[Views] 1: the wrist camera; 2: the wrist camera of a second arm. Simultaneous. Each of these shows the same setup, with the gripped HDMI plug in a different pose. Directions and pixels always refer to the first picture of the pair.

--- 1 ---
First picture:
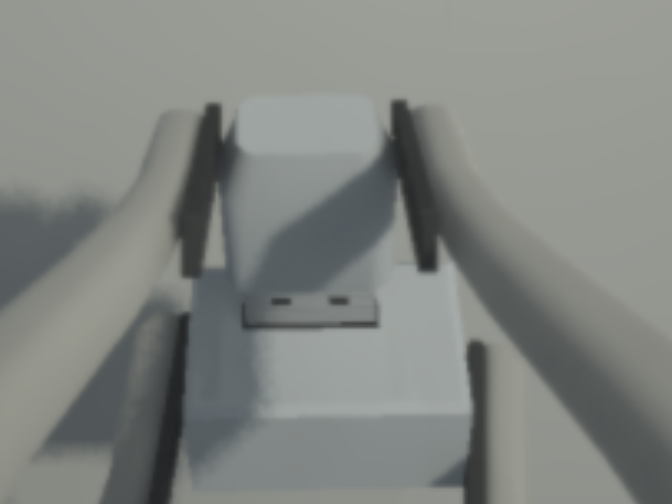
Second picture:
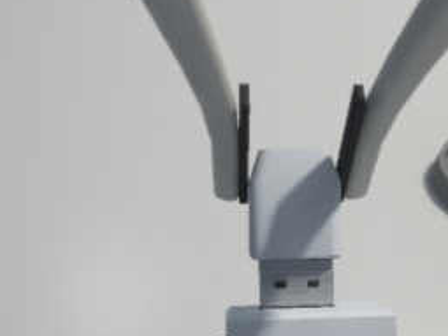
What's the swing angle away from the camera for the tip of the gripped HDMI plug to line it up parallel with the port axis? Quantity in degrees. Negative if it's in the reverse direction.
0
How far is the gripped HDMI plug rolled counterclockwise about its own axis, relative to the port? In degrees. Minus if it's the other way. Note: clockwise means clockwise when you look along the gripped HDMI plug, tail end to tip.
0
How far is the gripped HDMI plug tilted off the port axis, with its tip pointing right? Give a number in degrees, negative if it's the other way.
0

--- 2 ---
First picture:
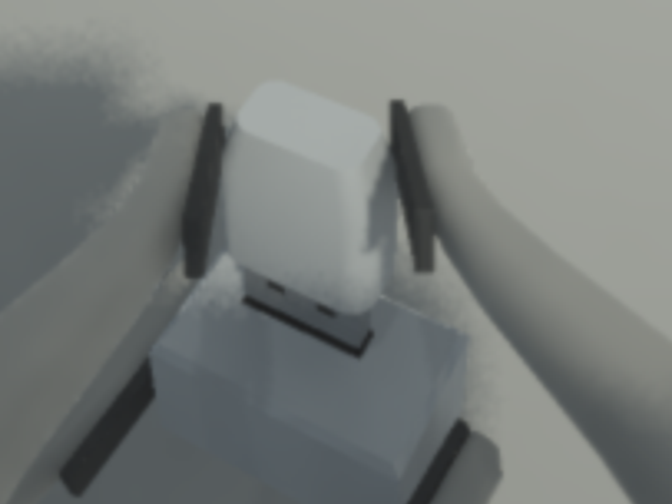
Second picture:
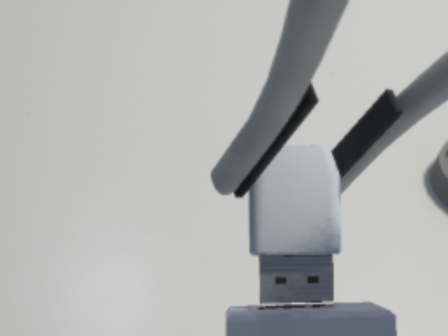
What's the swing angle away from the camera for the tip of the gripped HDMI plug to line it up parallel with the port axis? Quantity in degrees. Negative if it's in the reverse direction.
0
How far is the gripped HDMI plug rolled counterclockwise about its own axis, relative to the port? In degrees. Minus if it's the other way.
0
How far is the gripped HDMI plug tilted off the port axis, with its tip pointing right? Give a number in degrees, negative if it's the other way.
0

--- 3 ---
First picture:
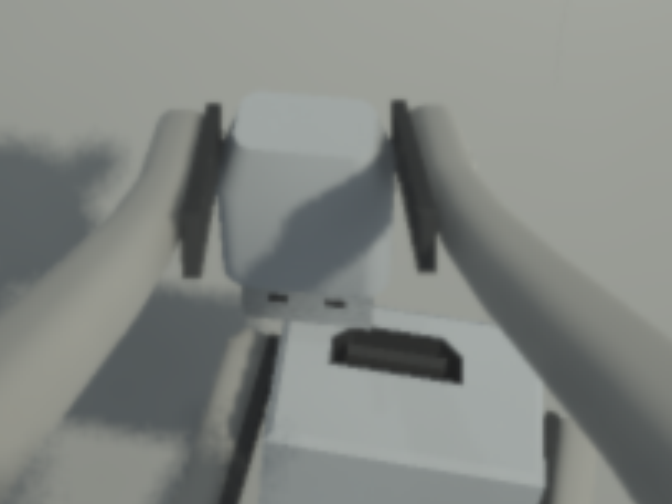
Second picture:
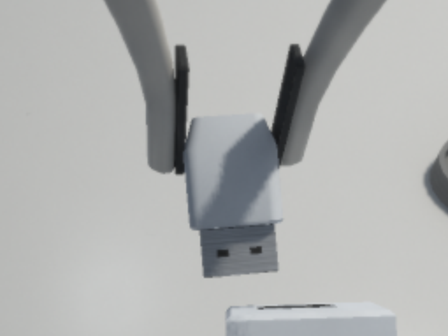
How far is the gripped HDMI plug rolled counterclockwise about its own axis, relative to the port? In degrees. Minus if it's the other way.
1
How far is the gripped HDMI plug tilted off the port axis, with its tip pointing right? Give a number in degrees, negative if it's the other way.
4
